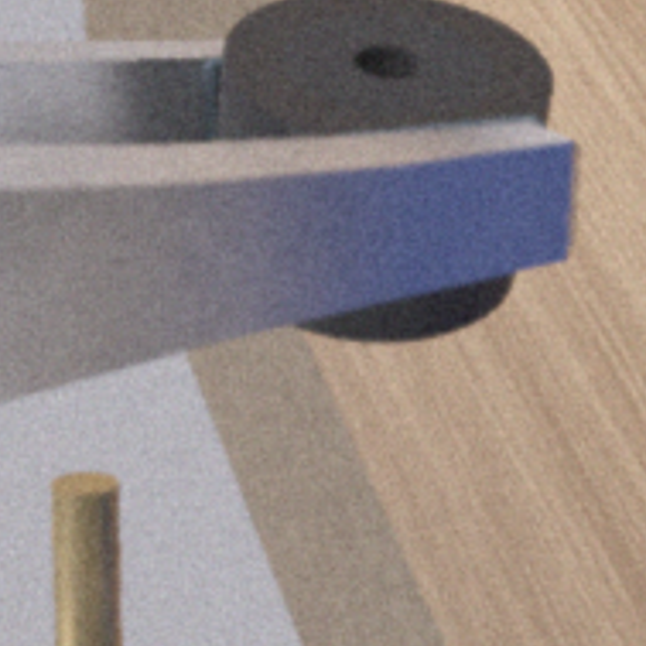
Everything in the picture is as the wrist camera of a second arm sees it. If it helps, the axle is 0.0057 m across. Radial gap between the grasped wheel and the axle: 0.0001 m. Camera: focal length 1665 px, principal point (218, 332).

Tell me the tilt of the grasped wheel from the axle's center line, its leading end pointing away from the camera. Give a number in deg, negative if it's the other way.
+23
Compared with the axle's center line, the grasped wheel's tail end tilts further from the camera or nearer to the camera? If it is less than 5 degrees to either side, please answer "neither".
nearer
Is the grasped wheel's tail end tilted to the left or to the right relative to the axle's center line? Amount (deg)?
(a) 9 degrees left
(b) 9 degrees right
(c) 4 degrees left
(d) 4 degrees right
d
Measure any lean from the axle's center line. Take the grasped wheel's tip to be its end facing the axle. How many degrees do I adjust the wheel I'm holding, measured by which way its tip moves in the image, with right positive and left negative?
4°
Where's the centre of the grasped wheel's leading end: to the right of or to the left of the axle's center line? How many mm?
24.3 mm right
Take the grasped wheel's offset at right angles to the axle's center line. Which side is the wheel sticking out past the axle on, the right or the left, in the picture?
right
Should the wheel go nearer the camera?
Yes
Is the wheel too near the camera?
No
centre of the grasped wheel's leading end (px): (361, 255)
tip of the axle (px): (84, 482)
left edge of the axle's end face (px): (50, 482)
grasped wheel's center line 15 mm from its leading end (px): (380, 114)
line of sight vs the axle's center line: 71 degrees
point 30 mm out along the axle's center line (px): (76, 121)
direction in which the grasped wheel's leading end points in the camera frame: [-0.06, 0.79, 0.60]
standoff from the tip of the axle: 15.1 mm
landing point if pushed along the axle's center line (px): (358, 412)
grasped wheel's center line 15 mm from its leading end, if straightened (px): (364, 93)
